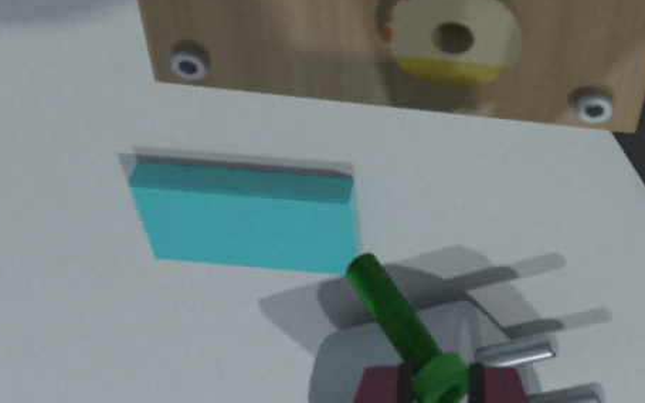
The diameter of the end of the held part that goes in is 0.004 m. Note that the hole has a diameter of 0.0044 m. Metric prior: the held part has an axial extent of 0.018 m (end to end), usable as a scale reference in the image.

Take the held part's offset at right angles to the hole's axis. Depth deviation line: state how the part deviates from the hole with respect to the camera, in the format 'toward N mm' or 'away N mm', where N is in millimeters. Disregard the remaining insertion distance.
away 29 mm

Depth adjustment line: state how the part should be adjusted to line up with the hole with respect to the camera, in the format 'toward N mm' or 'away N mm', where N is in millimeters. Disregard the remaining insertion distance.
toward 29 mm

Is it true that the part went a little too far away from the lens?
Yes

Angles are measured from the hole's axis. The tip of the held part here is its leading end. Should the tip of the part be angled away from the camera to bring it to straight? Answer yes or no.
no

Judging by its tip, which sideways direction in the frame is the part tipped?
Left

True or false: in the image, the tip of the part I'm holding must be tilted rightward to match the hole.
True

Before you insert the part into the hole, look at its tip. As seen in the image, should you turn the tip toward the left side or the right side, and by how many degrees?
The right side, 38 degrees

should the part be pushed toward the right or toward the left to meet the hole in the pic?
toward the right

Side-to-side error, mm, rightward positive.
-6 mm
